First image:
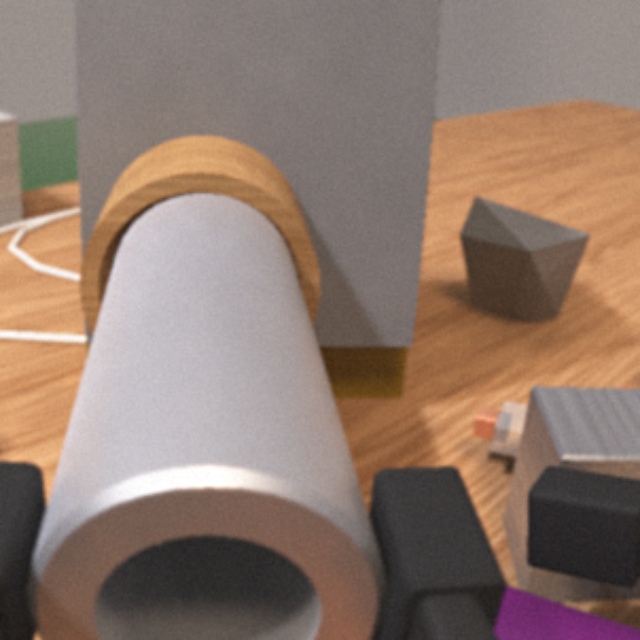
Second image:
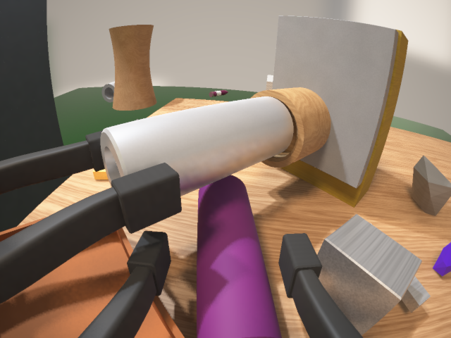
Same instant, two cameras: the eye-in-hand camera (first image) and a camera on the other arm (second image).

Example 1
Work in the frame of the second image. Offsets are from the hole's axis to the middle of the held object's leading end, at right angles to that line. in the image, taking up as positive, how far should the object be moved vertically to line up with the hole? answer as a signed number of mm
-2.6 mm

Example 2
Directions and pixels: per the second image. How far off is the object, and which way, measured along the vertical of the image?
2.6 mm toward the top

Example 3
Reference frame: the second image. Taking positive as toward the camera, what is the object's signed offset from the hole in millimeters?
+2.3 mm

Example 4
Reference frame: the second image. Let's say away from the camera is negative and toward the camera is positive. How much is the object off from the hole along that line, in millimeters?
+2.3 mm
